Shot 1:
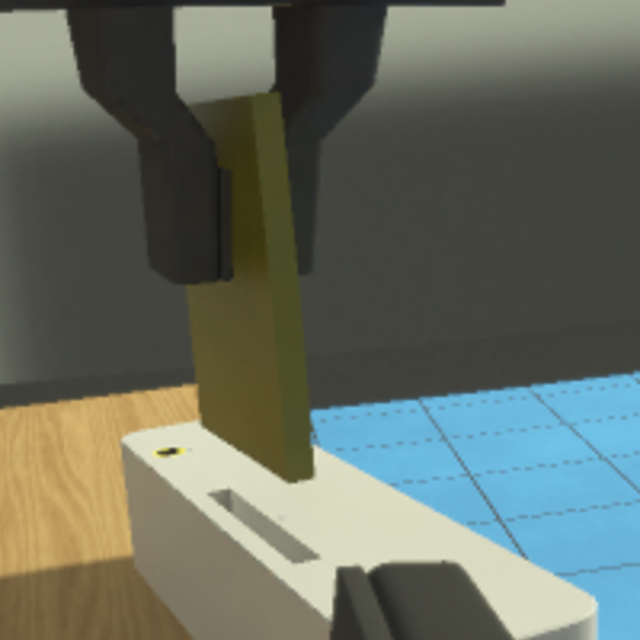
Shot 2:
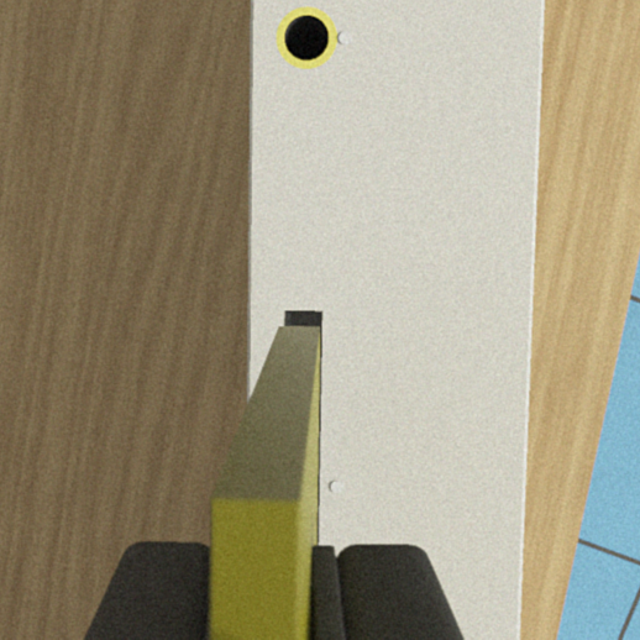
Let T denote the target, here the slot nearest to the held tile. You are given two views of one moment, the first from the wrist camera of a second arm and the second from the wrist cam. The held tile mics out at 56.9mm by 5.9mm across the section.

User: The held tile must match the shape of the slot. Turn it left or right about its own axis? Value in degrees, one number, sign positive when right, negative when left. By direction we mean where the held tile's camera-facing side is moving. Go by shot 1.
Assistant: 0
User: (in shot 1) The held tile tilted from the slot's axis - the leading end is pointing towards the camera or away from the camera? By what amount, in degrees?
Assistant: 0°
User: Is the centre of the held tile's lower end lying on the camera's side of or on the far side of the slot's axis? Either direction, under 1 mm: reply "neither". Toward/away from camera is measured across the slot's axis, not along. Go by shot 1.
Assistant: neither
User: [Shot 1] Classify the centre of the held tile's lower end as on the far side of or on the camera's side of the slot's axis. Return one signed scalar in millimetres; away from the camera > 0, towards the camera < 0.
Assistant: 0.2
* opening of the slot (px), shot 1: (258, 522)
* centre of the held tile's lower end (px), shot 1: (252, 450)
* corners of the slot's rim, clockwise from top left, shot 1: (205, 493), (230, 488), (322, 558), (293, 564)
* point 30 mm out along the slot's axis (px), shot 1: (247, 394)
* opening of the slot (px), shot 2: (300, 485)
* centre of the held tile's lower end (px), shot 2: (296, 519)
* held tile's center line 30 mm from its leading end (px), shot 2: (286, 608)
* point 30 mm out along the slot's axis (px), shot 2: (291, 554)
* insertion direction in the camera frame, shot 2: [0.05, -0.10, 0.99]
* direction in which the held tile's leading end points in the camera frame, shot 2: [0.05, -0.10, 0.99]
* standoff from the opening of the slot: 17.1 mm
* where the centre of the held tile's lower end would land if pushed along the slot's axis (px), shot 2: (300, 484)
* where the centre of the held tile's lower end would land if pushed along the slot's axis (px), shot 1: (259, 522)
